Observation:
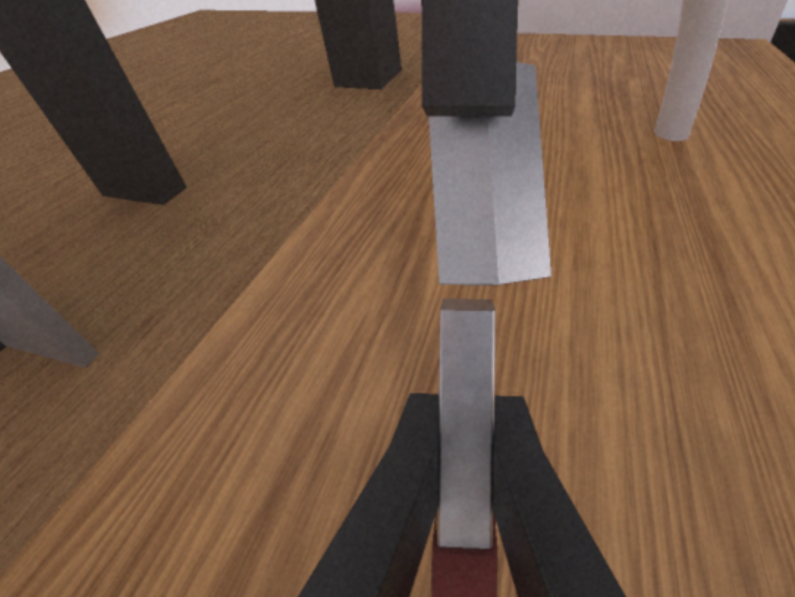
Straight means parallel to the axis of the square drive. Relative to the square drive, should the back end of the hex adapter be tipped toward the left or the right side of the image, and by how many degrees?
Toward the right side, 5 degrees

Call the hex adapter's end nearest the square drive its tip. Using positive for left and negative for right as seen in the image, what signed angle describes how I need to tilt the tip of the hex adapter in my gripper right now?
5°

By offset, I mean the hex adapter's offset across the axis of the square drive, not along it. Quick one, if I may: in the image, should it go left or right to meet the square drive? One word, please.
left

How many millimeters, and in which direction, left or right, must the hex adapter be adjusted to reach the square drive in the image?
5.8 mm, left

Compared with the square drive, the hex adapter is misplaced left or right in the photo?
Right

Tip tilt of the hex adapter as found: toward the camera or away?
As found, the tip is tilted 2° toward the camera.

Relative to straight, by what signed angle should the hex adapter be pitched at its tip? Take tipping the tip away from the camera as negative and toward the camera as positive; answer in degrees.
-2°
